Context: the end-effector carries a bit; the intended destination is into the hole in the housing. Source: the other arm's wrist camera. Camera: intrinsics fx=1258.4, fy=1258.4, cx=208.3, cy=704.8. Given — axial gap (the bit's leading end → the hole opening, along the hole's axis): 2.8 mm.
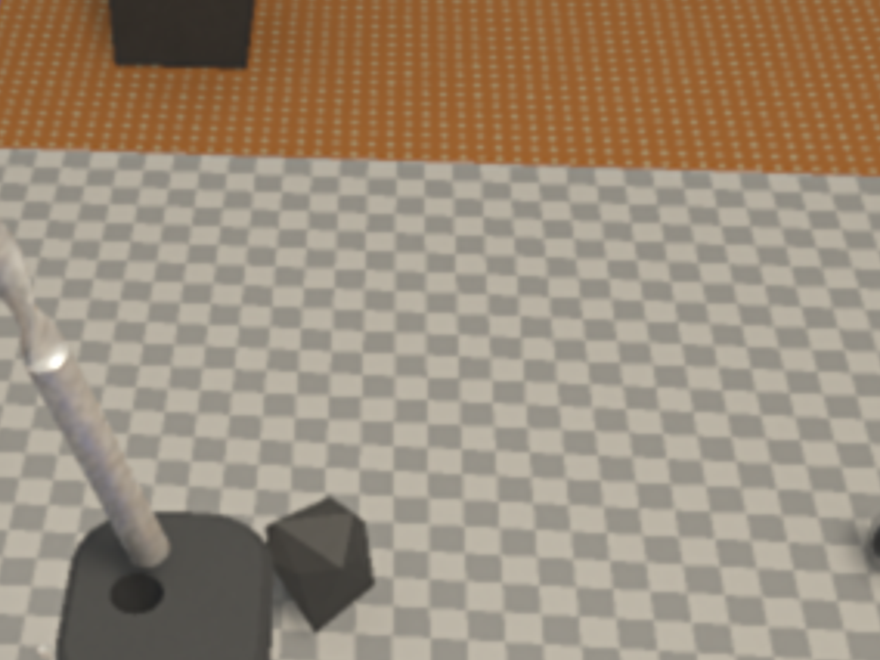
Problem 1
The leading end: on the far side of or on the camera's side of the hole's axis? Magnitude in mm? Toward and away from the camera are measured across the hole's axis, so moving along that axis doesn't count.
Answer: Far side, 3.1 mm
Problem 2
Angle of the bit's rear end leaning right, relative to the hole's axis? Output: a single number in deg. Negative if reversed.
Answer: -15.2
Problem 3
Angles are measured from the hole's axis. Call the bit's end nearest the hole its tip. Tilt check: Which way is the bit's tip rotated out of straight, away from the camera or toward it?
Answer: The tip is rotated 3.3° away from the camera.
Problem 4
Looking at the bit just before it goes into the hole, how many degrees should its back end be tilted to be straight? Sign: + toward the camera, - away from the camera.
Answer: -3.3°
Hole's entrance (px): (136, 593)
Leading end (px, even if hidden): (151, 553)
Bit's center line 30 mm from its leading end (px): (44, 351)
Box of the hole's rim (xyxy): [109, 573, 164, 614]
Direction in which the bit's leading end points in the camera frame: [0.28, 0.50, 0.82]
